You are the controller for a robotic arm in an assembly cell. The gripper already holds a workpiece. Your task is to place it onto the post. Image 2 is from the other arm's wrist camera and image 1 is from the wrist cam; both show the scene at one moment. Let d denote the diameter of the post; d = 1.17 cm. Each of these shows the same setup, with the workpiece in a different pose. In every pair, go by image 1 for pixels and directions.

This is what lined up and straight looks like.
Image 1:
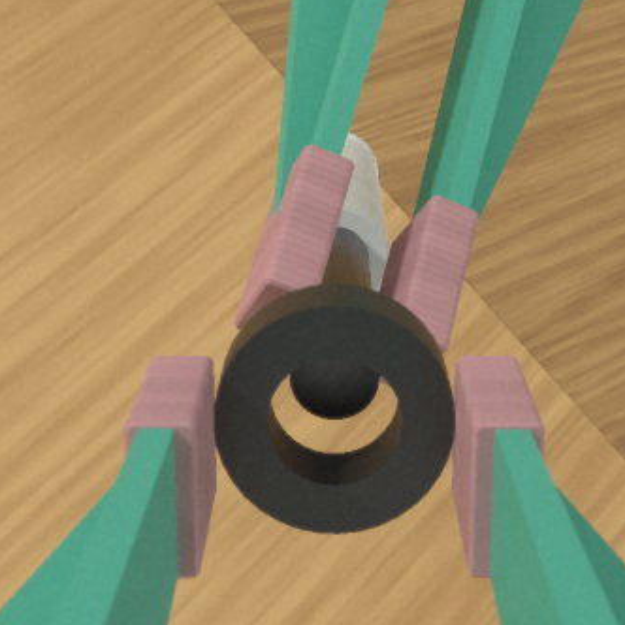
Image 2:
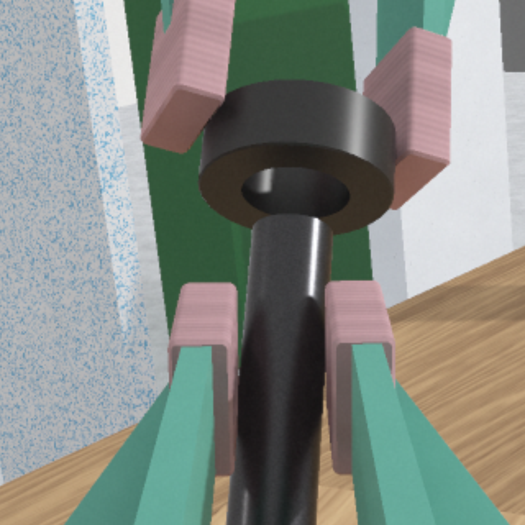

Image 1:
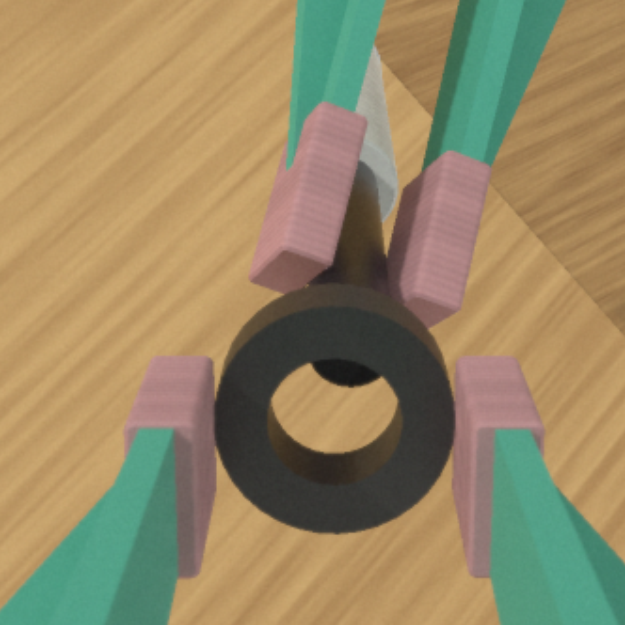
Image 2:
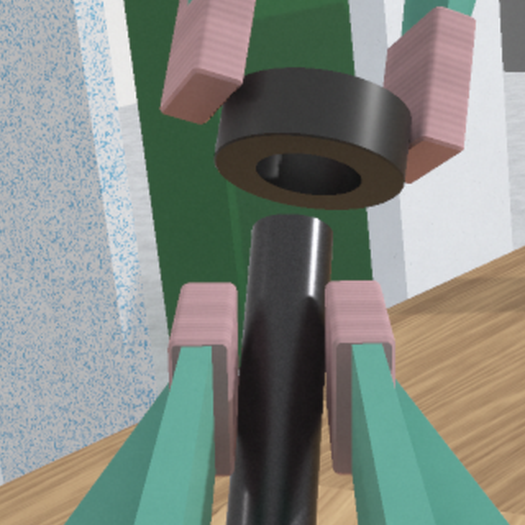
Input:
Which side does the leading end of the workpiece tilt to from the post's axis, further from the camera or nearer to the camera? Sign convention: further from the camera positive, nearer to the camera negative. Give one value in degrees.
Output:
8

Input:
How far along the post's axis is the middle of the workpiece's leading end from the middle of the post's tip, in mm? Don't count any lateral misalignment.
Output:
10.7 mm

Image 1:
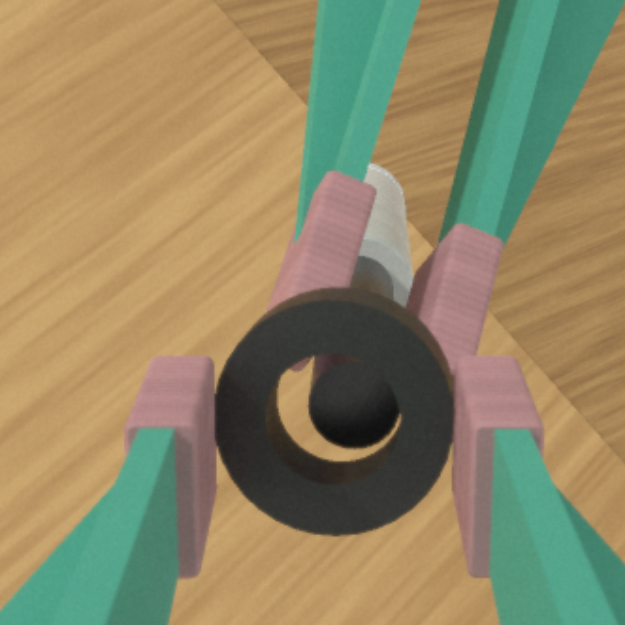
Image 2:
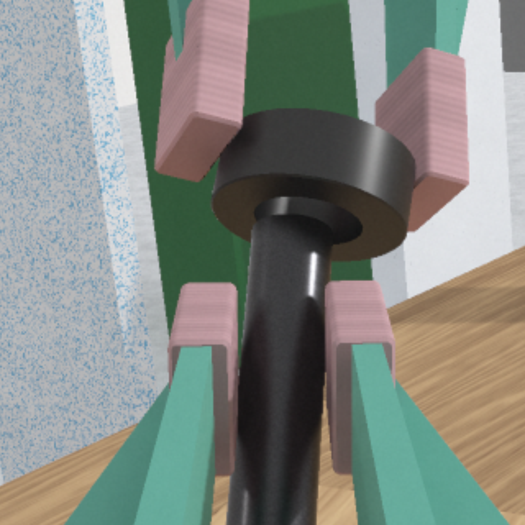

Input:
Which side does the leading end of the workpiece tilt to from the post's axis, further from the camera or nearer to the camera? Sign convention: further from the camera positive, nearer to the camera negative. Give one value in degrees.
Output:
5

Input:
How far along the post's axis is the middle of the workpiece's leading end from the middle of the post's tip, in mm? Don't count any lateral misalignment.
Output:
1.6 mm

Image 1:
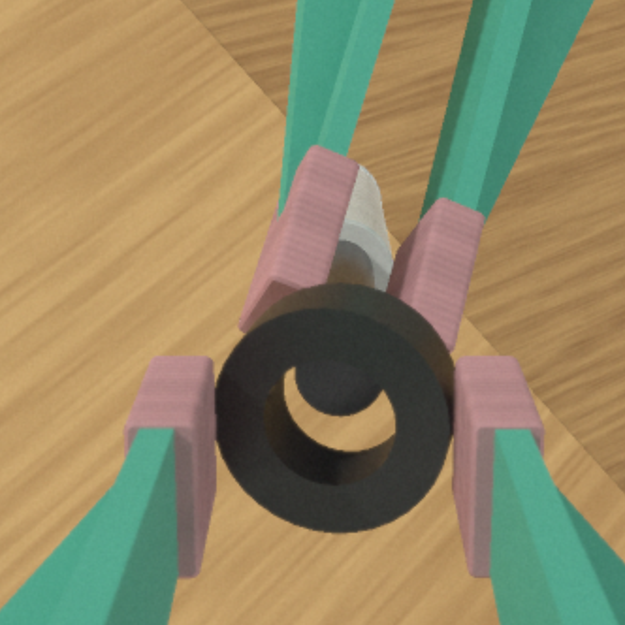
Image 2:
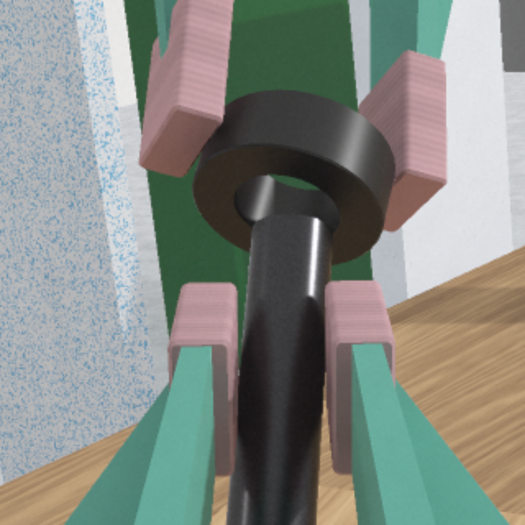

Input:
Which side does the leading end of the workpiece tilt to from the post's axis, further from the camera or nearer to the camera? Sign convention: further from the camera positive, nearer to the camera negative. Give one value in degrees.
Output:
-5

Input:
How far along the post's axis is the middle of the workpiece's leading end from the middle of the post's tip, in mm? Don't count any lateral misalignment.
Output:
4.1 mm

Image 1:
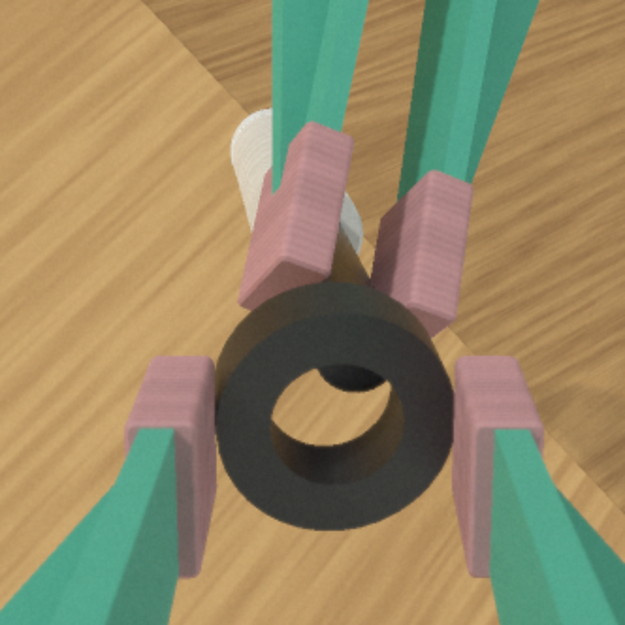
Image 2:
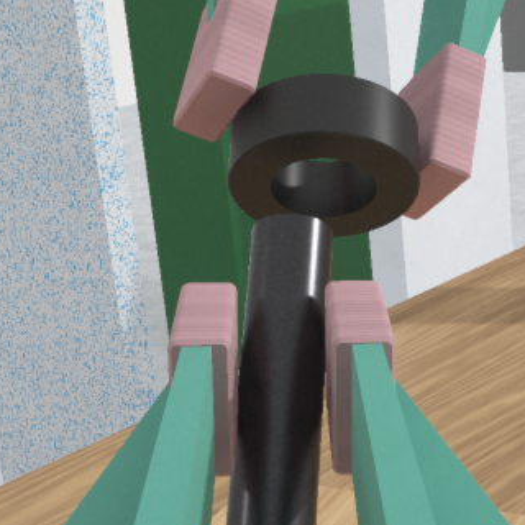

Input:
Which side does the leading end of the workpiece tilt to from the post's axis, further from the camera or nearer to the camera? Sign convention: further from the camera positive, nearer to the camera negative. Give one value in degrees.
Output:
-5

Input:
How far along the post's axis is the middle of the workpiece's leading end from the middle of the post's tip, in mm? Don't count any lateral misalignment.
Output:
9.4 mm
